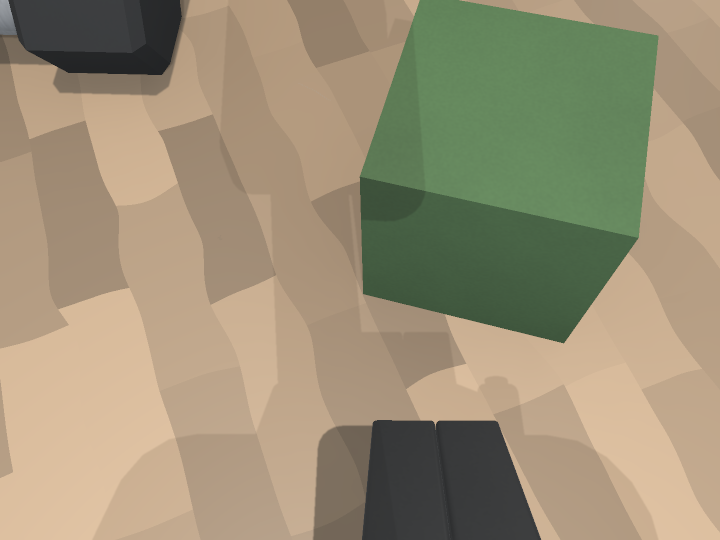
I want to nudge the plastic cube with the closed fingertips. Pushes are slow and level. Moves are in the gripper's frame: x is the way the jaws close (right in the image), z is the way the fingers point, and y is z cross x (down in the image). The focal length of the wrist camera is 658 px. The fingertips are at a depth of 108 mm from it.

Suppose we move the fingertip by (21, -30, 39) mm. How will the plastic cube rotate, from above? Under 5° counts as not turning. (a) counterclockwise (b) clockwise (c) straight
a
